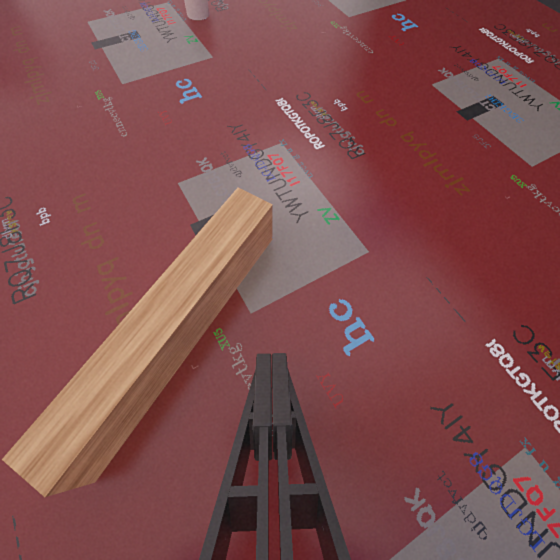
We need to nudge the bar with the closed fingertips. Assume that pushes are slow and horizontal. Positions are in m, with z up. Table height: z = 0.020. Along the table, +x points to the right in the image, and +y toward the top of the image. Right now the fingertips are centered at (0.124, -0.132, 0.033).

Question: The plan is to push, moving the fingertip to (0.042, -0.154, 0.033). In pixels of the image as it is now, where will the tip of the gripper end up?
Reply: (51, 428)

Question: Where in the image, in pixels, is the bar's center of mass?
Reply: (173, 319)

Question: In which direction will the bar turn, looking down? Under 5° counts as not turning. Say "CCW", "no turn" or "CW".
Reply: CW
